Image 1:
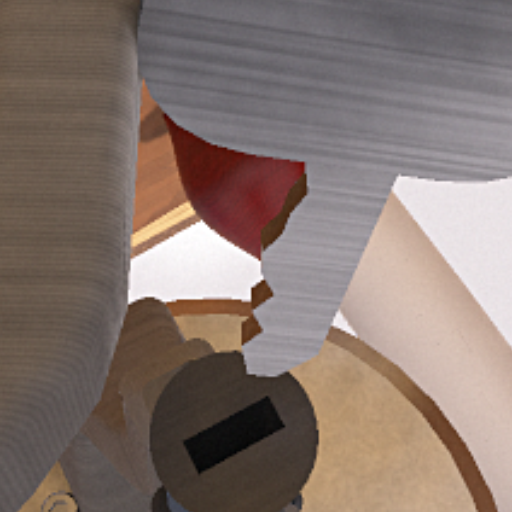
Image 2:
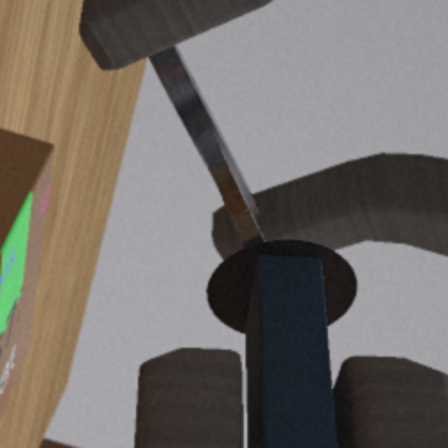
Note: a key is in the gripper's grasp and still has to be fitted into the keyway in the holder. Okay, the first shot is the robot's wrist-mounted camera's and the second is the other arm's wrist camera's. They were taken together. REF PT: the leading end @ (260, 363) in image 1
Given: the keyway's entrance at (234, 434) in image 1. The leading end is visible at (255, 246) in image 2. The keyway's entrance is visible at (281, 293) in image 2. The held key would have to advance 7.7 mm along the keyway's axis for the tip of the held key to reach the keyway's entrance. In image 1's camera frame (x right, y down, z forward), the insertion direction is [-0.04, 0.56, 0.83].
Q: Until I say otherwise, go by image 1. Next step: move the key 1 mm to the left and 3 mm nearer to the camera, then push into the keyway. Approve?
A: No. Swing the key's tail end 9 degrees to the left and 18 degrees nearer to the camera, pivoting on its leading end. Twist it 29 degrees anticlockwise, as seen from its tail end. Then make that move, and push it straight in.
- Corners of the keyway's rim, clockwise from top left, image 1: (182, 441), (268, 395), (285, 427), (198, 474)
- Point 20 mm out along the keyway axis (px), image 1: (243, 343)
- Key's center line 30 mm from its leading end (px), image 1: (390, 36)
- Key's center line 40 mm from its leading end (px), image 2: (186, 91)
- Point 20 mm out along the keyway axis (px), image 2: (273, 132)
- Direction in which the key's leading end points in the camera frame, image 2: [0.13, 0.63, -0.76]
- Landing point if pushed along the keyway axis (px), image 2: (257, 313)
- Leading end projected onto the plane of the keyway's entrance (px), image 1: (256, 396)
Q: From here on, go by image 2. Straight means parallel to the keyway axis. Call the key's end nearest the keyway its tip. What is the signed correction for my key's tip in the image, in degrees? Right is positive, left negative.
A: -12°
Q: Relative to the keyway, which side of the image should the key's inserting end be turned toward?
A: Left
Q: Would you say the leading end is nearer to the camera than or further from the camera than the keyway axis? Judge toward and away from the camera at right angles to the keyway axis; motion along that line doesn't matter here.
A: Further
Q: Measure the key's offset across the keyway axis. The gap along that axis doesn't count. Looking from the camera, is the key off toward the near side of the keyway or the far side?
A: Far side
